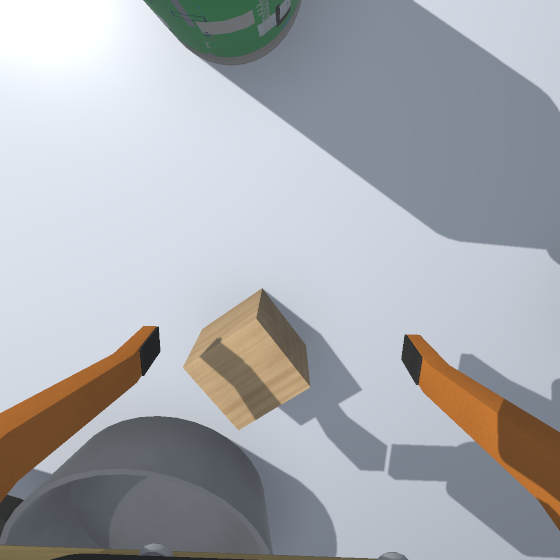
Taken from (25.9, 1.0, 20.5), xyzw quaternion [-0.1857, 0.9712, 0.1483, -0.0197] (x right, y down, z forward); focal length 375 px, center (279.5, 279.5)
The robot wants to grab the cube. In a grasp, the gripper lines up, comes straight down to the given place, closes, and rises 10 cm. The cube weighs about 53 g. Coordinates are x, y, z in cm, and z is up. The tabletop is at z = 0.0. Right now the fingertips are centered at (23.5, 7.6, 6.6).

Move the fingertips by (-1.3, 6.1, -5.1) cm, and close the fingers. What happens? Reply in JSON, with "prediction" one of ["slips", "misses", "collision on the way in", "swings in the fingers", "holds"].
{"prediction": "slips"}

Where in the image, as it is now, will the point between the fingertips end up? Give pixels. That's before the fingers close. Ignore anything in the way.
(265, 398)

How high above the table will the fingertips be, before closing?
1.6 cm

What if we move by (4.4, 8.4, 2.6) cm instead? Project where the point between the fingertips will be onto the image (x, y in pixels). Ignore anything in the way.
(97, 514)

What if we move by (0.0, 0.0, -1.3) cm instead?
(281, 329)
